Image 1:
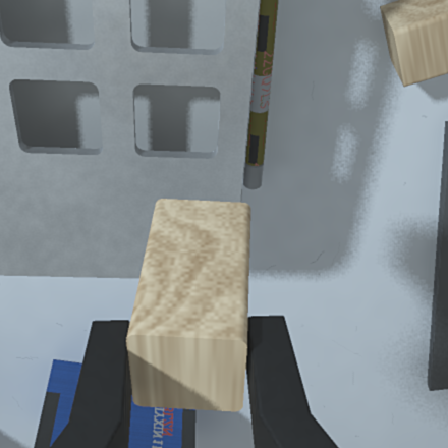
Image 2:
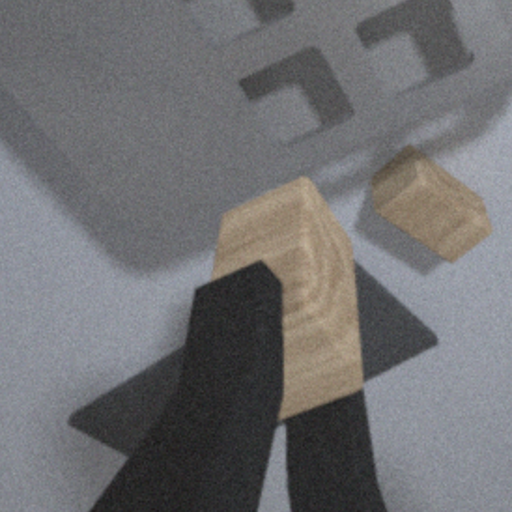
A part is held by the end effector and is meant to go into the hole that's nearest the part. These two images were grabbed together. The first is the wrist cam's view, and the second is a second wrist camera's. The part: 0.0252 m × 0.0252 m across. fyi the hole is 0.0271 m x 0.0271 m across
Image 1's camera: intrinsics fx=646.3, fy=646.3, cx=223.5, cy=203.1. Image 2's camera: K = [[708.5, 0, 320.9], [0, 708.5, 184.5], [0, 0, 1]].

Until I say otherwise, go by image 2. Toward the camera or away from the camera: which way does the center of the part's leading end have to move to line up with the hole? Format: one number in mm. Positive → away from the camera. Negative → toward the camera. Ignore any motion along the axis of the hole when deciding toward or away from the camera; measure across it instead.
-11

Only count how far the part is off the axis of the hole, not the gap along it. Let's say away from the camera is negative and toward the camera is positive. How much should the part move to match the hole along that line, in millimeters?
+11 mm

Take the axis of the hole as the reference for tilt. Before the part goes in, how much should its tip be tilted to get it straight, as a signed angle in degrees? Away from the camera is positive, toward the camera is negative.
-4°

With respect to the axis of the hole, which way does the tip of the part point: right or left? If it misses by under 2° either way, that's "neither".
neither

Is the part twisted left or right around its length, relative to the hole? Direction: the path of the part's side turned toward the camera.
Left
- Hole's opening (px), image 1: (176, 122)
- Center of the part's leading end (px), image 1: (203, 236)
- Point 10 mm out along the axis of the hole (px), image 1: (175, 140)
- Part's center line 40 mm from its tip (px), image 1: (189, 354)
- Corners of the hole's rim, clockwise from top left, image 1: (132, 83), (221, 86), (216, 158), (135, 156)
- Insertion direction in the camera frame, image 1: [-0.02, -0.63, 0.77]
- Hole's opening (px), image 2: (296, 100)
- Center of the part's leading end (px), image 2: (287, 231)
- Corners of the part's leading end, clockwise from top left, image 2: (218, 216), (306, 174), (355, 246), (270, 283)
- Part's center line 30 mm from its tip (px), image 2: (284, 315)
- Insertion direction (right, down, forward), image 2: [-0.03, -0.61, 0.79]
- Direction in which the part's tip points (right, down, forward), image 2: [-0.01, -0.55, 0.84]
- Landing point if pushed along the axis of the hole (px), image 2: (288, 132)
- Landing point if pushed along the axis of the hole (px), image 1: (203, 143)
